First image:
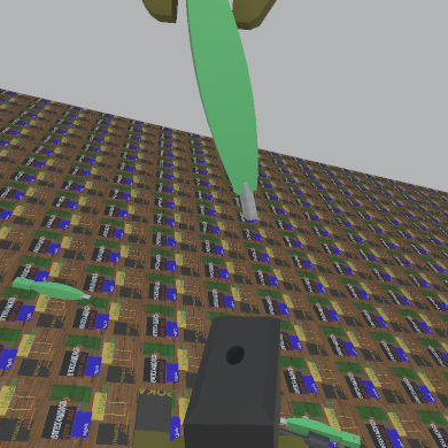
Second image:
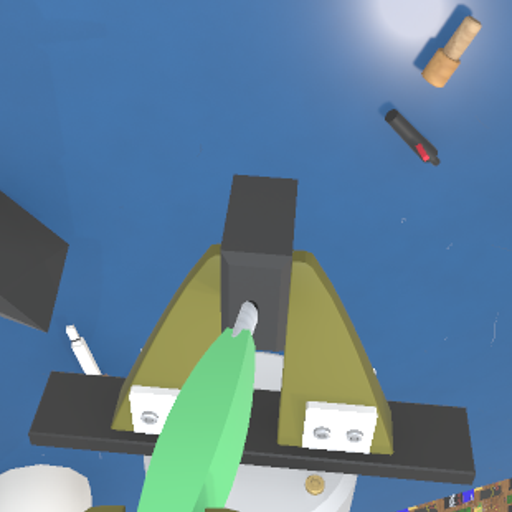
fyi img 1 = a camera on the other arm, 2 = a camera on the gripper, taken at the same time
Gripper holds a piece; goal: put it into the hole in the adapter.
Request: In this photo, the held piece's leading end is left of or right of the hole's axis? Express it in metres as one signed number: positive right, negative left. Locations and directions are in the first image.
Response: 0.003
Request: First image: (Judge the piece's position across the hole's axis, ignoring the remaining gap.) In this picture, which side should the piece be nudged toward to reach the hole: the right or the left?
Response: It should be nudged toward the left.
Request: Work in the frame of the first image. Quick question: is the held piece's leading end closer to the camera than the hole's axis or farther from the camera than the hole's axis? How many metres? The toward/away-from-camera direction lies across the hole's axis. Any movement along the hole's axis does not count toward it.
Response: Farther, 0.020 m
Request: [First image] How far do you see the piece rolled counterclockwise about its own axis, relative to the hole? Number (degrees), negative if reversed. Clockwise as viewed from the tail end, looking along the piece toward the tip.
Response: 14
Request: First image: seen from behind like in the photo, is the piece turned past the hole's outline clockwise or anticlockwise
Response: anticlockwise
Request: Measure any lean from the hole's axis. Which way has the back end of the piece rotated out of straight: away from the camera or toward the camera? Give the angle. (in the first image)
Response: Away from the camera, 2°
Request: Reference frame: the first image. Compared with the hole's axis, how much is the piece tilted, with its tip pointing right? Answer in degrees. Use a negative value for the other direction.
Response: 10
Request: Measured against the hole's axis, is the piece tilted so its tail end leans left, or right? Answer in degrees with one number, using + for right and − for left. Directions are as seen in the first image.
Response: -10
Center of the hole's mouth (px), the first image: (235, 354)
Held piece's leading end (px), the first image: (250, 216)
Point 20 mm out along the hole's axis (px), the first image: (230, 245)
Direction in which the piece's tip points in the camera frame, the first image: [0.16, 0.91, 0.37]
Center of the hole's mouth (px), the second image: (250, 309)
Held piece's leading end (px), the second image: (250, 311)
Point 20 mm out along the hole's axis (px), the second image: (239, 399)
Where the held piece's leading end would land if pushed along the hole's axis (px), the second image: (259, 235)
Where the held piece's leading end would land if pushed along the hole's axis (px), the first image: (252, 294)
